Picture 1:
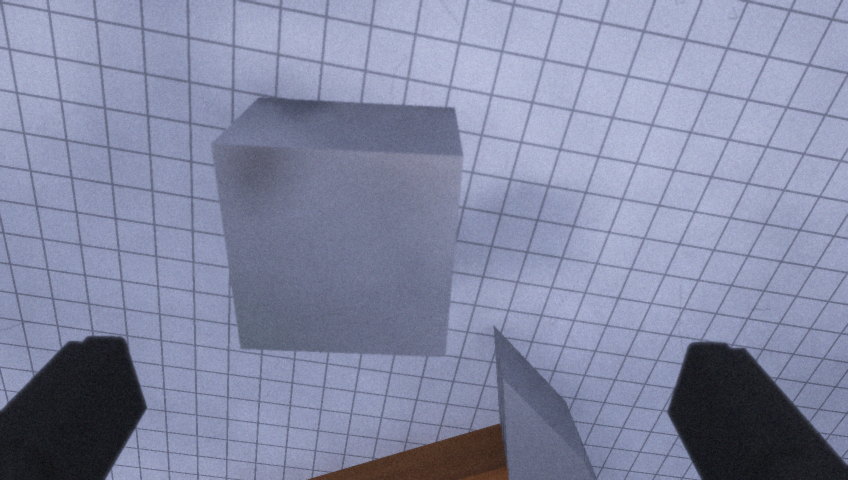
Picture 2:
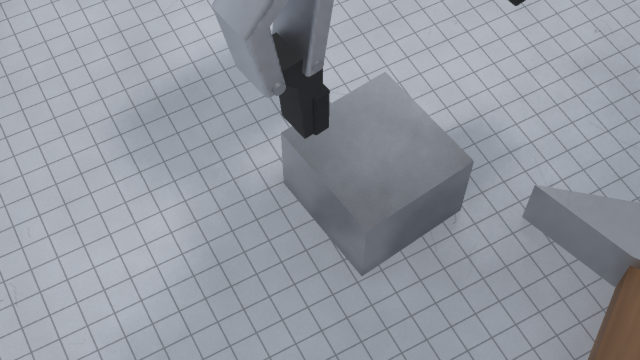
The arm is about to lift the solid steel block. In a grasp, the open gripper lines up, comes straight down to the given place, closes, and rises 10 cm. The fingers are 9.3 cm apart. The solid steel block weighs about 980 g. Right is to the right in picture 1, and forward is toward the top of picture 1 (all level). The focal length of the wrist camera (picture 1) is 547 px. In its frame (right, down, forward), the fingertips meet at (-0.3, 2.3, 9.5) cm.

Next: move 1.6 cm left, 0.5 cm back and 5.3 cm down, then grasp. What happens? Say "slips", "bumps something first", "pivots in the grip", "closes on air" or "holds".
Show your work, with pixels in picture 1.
Open fingertips: (174, 246) and (529, 250)
Their height above the table: 3.0 cm
Way in: clear.
The fingers overlap it by 1.0 cm from their tips.
Width at the pads: 5.5 cm
Once gripped, the pads press on it head-on.
Weight: about 980 g
Center of mass: (350, 225), 0.2 cm horizontally from the middle of where it's gripped
The pads can hold that.
Answer: holds
